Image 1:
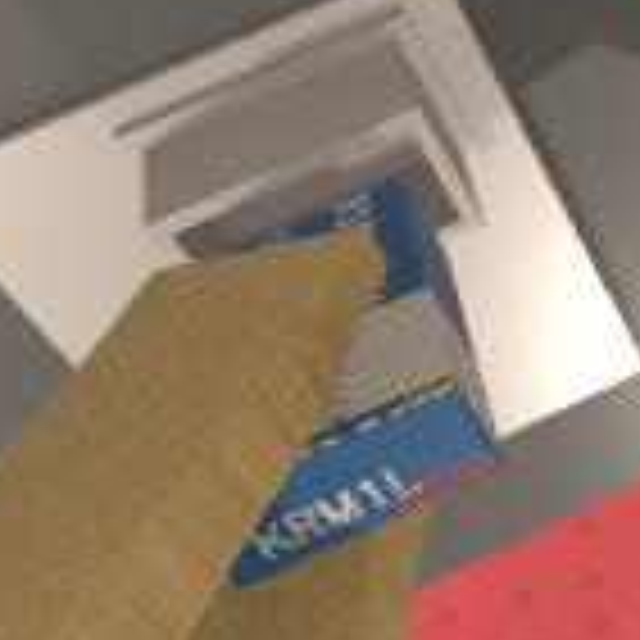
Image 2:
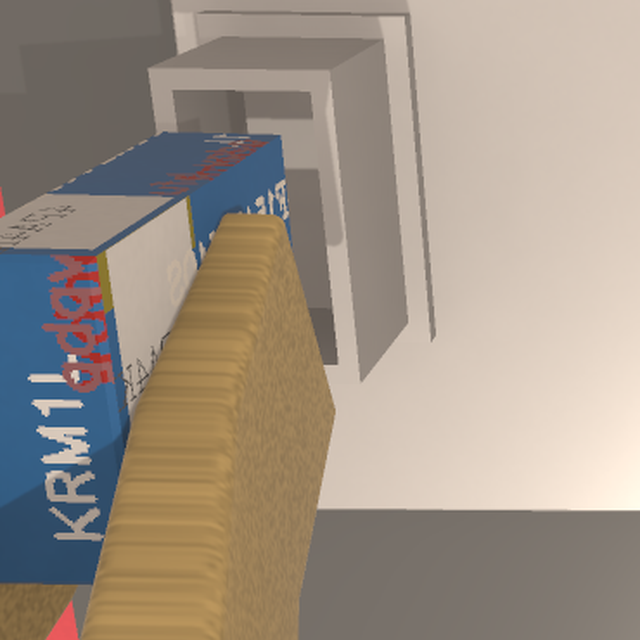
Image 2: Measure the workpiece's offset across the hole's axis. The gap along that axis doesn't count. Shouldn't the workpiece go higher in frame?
Yes
